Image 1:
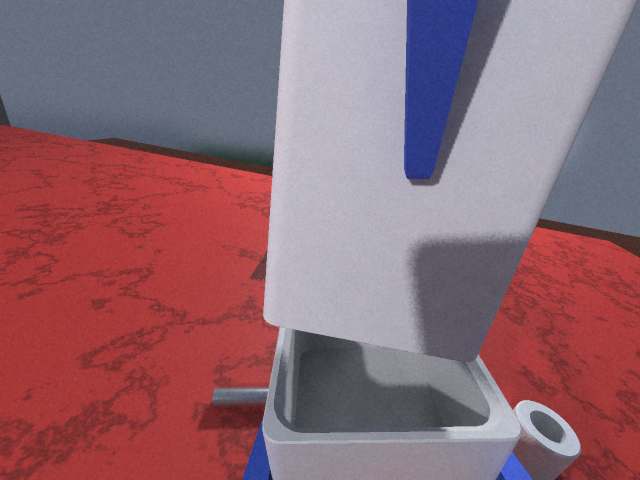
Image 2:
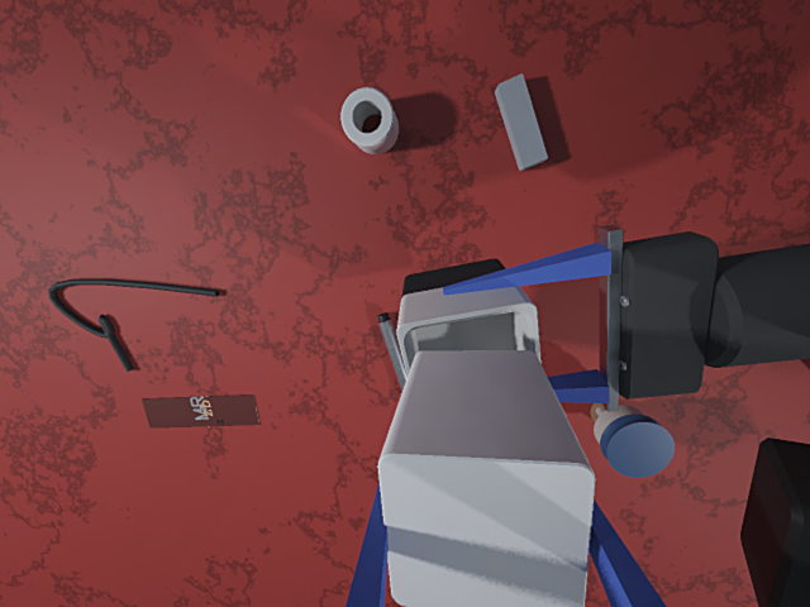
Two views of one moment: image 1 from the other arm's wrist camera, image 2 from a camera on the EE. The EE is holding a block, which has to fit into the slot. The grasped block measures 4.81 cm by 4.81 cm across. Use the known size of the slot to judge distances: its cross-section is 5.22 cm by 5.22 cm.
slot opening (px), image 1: (372, 336)
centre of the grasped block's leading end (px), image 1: (364, 287)
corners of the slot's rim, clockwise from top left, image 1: (296, 286), (426, 285), (503, 421), (278, 424)
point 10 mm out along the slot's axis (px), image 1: (374, 311)
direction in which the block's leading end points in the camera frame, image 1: [-0.14, 0.92, 0.37]
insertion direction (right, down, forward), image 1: [0.01, 0.89, 0.46]
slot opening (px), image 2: (473, 372)
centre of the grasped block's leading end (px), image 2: (475, 404)
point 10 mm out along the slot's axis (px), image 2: (476, 386)
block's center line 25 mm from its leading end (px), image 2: (477, 443)
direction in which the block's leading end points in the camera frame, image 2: [0.16, -0.26, 0.95]
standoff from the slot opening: 17.5 mm
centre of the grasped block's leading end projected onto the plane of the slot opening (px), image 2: (469, 379)
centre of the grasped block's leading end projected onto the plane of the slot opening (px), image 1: (361, 330)
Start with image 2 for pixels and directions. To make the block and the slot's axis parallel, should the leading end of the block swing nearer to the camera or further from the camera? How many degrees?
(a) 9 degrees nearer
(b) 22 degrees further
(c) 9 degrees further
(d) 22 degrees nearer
a
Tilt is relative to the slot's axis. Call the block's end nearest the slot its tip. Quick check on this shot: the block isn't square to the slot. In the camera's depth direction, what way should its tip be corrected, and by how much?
Toward the camera, 9°
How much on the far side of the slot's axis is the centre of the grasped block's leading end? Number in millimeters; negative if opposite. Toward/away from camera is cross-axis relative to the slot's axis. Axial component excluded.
+3.1
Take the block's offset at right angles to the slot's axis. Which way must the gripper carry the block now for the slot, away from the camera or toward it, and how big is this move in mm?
Toward the camera, 3.1 mm.
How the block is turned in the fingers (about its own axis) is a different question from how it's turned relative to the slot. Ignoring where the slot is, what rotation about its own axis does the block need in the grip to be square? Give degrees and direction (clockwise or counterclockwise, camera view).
2° clockwise
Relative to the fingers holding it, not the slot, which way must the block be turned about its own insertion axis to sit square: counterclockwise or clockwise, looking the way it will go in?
Clockwise
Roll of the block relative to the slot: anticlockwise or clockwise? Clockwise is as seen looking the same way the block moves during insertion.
clockwise
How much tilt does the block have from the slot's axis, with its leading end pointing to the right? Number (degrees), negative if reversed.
+5
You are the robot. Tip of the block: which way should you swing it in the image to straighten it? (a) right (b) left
b
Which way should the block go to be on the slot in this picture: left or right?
right
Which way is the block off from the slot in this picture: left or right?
left
